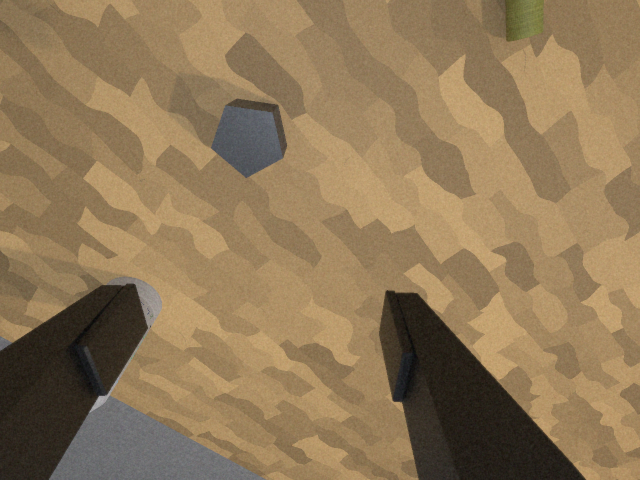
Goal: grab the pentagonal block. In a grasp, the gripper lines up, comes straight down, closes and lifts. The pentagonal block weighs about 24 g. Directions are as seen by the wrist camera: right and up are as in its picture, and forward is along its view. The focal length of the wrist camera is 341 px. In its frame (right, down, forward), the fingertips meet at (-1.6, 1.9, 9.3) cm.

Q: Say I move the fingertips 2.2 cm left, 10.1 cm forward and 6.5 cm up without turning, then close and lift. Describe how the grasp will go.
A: It's held firmly, and lifts cleanly.

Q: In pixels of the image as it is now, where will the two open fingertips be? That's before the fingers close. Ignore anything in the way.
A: (197, 156) and (311, 160)

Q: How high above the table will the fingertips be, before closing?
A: 1.9 cm

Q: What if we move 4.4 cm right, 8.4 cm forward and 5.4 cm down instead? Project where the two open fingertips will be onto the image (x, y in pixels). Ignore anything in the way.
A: (312, 379) and (437, 381)

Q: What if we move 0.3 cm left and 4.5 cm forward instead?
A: (192, 284) and (353, 288)

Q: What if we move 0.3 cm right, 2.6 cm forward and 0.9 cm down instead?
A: (190, 316) and (377, 321)

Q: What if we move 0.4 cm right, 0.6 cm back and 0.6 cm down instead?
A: (144, 336) and (399, 342)

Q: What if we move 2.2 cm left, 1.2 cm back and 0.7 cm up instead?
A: (21, 288) and (298, 295)

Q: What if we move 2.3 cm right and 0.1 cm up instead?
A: (227, 303) and (465, 309)

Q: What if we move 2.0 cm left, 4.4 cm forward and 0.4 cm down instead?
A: (149, 294) and (311, 298)
